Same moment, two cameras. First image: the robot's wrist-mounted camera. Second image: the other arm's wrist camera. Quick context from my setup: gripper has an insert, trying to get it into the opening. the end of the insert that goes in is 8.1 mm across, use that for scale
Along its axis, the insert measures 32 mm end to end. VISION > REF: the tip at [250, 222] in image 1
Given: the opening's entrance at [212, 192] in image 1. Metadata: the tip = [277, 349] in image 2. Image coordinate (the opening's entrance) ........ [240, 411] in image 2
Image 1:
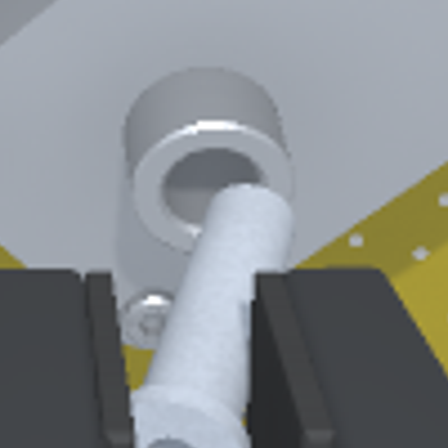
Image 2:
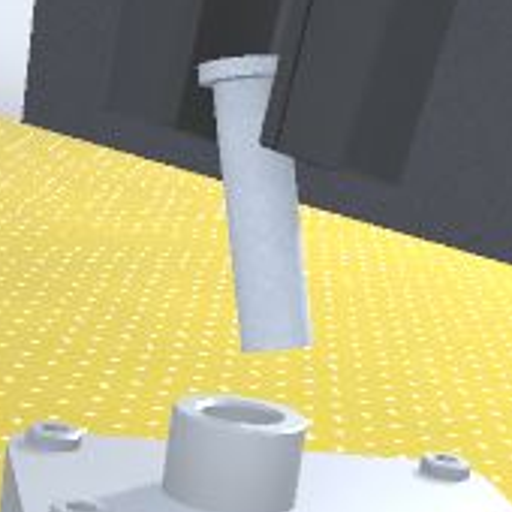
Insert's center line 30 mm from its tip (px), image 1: [179, 439]
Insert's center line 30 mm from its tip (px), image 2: [248, 83]
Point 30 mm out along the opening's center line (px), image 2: [277, 150]
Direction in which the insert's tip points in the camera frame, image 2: [0.10, 0.99, 0.09]
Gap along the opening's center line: 8 mm
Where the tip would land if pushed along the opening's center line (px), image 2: [268, 413]
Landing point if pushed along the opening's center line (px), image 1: [239, 173]
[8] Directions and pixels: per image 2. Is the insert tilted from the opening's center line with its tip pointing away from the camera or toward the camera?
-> Toward
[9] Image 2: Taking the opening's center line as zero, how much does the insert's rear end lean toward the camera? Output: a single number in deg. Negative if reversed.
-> -11
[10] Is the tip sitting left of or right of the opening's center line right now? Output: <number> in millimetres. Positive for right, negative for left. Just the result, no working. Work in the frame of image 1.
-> 3
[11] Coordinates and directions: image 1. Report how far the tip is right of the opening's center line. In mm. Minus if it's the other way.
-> 3
